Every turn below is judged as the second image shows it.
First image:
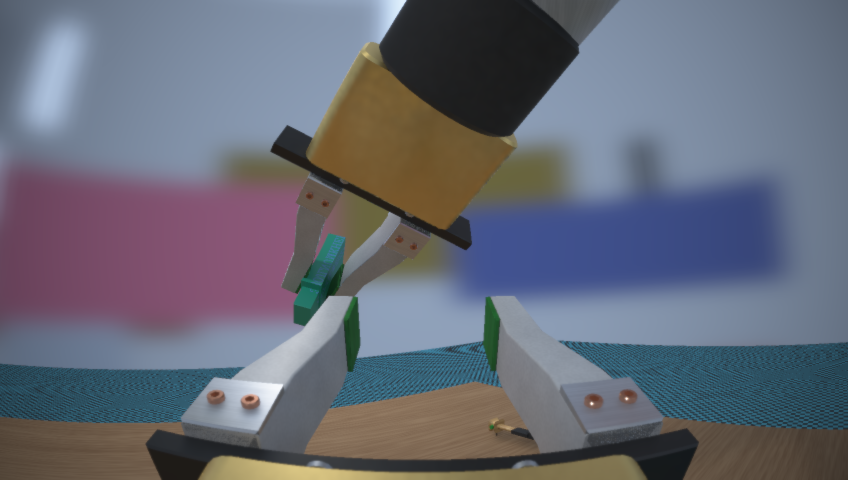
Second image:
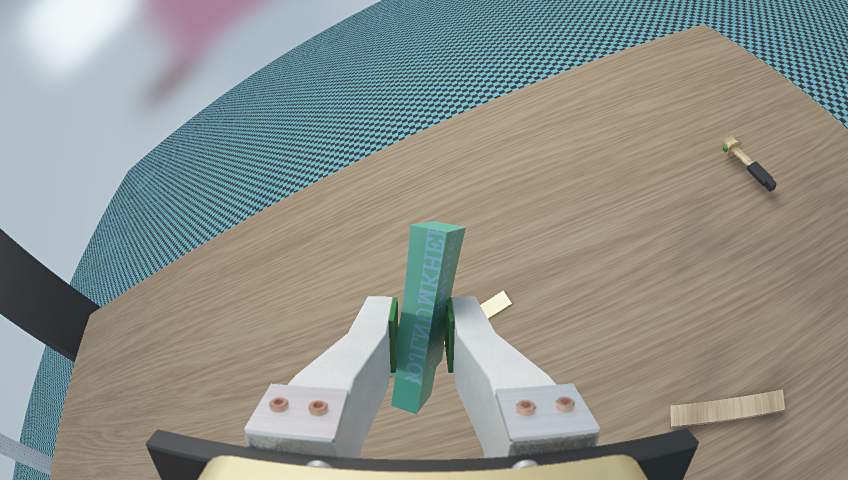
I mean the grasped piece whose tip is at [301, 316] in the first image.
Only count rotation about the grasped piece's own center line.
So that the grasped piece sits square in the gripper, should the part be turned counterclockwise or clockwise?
Counterclockwise
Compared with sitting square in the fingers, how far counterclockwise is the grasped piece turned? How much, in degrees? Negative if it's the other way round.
-20
